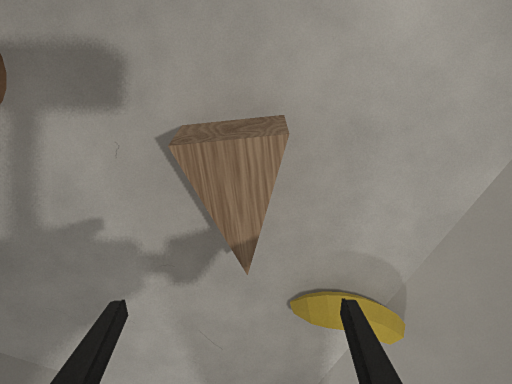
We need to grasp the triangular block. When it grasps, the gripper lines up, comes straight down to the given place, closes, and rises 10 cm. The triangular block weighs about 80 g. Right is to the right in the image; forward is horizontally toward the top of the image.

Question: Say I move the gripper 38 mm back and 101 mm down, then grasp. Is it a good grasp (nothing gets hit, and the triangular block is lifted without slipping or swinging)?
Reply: Yes.

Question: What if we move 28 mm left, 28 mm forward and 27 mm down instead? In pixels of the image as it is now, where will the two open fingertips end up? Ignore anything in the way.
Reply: (72, 215) and (270, 213)

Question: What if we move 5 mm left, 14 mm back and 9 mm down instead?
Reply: (126, 317) and (322, 315)

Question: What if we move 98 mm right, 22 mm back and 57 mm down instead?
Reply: (334, 265) and (486, 264)
